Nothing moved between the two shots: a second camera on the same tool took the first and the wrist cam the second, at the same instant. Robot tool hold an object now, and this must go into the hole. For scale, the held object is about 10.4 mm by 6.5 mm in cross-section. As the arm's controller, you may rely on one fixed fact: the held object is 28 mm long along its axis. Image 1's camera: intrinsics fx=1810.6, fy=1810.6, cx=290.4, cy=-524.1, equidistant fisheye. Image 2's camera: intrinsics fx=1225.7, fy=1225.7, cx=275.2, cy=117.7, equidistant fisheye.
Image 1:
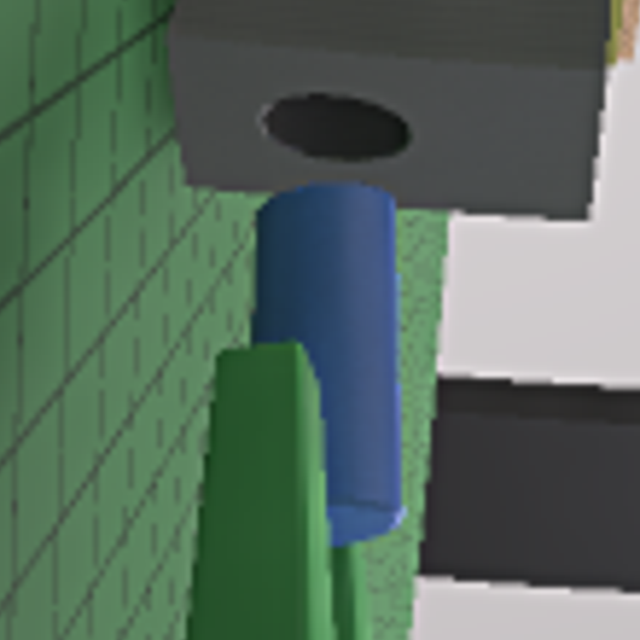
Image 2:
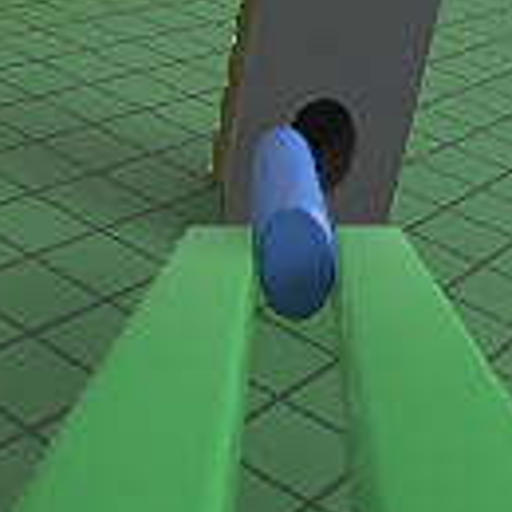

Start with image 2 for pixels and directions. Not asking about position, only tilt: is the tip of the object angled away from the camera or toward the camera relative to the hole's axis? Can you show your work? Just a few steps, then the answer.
If it were straight, the object would be seen about 24° from end-on
It's seen about 16° from end-on
Its back end leans 24 - 16 = 8° toward the camera, so its tip points away from the camera
So: away
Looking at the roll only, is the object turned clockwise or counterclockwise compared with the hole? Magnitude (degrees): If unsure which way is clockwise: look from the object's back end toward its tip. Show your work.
Across its tip, its midline runs from (255, 175) to (309, 174)
Matched to the hole, that would run from (255, 170) to (308, 179)
So it's rolled about 11° counterclockwise
So: counterclockwise, 11°
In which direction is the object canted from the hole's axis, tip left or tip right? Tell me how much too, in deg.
left, 2°
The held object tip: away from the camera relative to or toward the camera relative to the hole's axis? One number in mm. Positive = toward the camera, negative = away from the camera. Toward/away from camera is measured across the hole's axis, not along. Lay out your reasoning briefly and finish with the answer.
Image 2: tip at (282, 174), hole at (318, 149)
Image 1: tip at (325, 206), hole at (335, 129)
Let g be the gap along the axis, d the offset away from image 2's camera, and s the offset to the right in image 2
s ≈ -4.2 mm
In image 2 it looks 2.2 mm out along the axis: 0.38 g + 0.92 d + 0.04 s = 2.2
In image 1 it looks 5.9 mm out along the axis: 0.77 g + 0.26 d + 0.59 s = 5.9
Solving: g = 11.6 mm, d = -2.2 mm
So: 2.2
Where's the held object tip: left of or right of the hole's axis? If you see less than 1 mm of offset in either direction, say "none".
left
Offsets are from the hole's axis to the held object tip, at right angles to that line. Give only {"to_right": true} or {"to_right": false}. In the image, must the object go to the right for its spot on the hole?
{"to_right": true}
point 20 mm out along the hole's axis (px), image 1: (295, 329)
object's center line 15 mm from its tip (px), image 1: (324, 372)
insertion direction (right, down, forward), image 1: [0.16, -0.48, 0.86]
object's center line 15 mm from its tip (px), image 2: (289, 218)
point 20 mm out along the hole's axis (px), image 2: (327, 226)
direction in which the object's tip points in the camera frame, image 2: [-0.04, -0.22, 0.97]
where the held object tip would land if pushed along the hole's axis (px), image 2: (280, 133)
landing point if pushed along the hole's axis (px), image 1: (347, 93)
